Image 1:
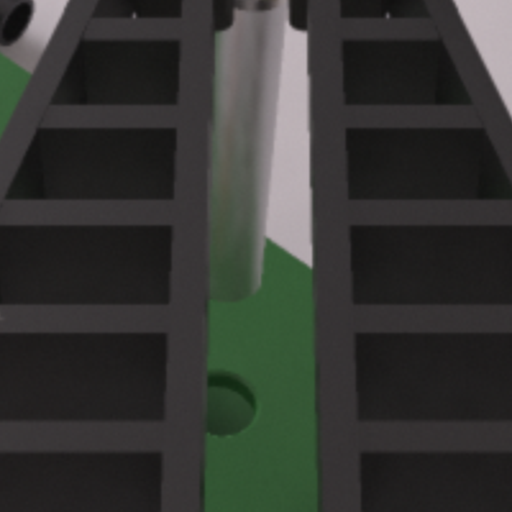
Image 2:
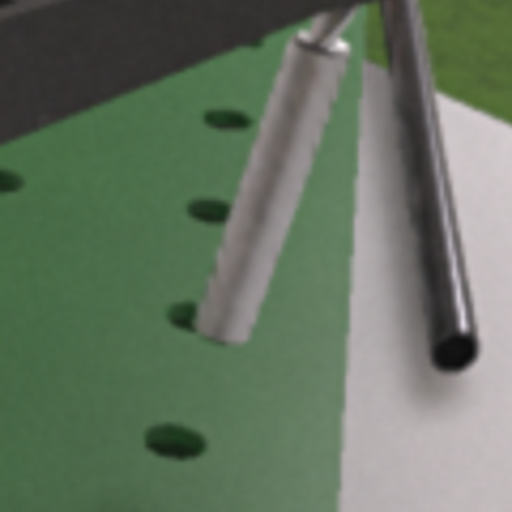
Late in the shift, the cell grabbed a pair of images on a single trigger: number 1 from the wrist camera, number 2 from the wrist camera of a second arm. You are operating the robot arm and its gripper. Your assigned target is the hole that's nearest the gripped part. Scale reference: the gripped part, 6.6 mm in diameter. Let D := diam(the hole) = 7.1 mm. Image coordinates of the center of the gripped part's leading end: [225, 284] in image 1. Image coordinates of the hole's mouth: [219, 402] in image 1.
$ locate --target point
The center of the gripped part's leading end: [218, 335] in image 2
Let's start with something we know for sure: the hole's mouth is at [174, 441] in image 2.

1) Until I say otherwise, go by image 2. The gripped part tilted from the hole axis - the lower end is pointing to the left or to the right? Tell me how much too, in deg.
left, 6°

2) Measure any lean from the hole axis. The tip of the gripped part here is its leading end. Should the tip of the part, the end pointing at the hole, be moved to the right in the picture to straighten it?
Yes
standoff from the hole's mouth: 12.3 mm
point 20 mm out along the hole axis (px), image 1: [242, 259]
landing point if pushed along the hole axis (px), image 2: [196, 431]
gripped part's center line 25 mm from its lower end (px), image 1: [245, 54]
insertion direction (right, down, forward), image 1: [-0.11, 0.78, 0.61]
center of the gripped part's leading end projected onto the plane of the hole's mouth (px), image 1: [211, 370]

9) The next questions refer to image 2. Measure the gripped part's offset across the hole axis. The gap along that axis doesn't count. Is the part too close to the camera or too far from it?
Too far

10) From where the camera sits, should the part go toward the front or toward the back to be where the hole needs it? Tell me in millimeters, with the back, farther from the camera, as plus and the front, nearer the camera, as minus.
-3.1 mm
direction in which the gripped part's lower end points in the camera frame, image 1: [-0.08, 0.88, 0.46]

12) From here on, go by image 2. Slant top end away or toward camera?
toward

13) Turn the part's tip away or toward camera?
away
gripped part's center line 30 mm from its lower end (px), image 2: [315, 60]

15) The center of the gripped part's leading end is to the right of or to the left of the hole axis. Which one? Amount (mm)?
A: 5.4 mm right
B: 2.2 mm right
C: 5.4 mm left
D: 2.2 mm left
B

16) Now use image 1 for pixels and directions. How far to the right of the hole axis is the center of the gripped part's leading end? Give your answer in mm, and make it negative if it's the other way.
-1.2

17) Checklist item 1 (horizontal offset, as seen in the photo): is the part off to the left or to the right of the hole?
Left

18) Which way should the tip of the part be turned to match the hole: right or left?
Left

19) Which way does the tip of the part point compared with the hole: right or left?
Right
